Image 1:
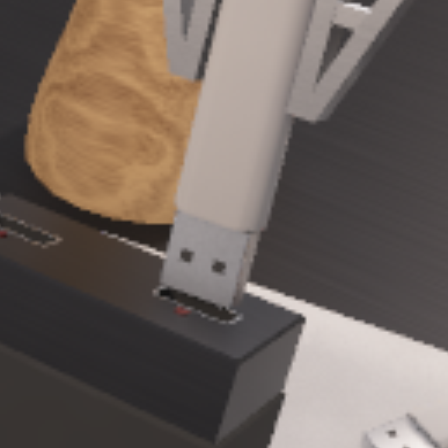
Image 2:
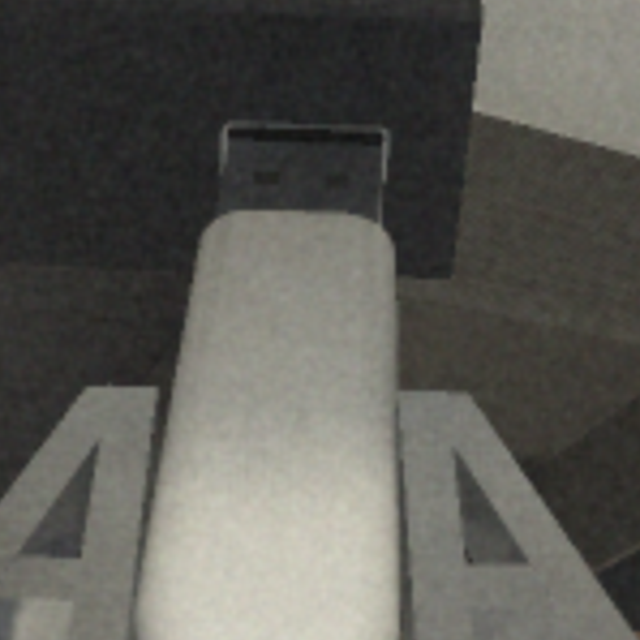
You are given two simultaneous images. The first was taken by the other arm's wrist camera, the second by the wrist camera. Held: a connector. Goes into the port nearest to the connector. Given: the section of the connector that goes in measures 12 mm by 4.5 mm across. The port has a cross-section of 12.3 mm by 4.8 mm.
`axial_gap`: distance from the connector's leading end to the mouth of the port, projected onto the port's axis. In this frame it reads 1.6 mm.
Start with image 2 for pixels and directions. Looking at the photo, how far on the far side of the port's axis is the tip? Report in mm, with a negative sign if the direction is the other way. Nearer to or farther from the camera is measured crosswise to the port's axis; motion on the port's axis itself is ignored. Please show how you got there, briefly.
Image 2: tip at [304, 165], port at [304, 154]
Image 1: tip at [199, 294], port at [197, 304]
Let g be the gap along the axis, d the offset away from image 2's camera, and s the offset to the right in image 2
s ≈ 0.0 mm
In image 2 it looks 0.9 mm out along the axis: 0.56 g + 0.83 d = 0.9
In image 1 it looks 1.5 mm out along the axis: 0.93 g - 0.35 d - 0.12 s = 1.5
Solving: g = 1.6 mm, d = 0.0 mm
Answer: 0.0
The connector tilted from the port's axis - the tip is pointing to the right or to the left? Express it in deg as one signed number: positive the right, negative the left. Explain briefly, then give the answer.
Tip at [304, 165]
30 mm back along its center line: [283, 419]
If it were straight, that would be at [302, 439]
The difference has a component of 19.4 px to the left
At about 16.15 px/mm, that's 19.4 / 16.15 = 1.2 mm
Its tail end leans asin(1.2 / 30) = 2° that way, so its tip points to the right
Answer: +2
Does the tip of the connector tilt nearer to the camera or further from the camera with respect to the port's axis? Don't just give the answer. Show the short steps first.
If it were straight, the connector would be seen about 35° from end-on
It's seen about 32° from end-on
Its tail end leans 35 - 32 = 3° nearer to the camera, so its tip points further from the camera
Answer: Further
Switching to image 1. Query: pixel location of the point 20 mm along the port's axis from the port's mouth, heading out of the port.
[231, 179]
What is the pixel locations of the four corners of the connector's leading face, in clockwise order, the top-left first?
[157, 284], [170, 279], [241, 305], [230, 311]
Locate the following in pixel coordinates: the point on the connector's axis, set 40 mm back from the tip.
[264, 32]
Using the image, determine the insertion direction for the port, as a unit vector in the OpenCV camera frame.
[-0.22, 0.92, 0.33]
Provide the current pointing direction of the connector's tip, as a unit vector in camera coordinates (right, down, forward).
[-0.21, 0.94, 0.27]
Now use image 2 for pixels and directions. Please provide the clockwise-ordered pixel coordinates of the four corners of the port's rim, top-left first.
[227, 126], [384, 131], [380, 181], [227, 176]
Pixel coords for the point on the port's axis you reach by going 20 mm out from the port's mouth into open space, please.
[303, 318]
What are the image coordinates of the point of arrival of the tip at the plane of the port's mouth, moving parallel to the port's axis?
[304, 154]
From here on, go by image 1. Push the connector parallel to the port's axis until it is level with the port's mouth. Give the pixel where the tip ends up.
[197, 304]
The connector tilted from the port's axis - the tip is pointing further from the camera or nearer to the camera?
Nearer
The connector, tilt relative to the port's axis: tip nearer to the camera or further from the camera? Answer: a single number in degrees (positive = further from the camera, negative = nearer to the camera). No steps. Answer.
-4
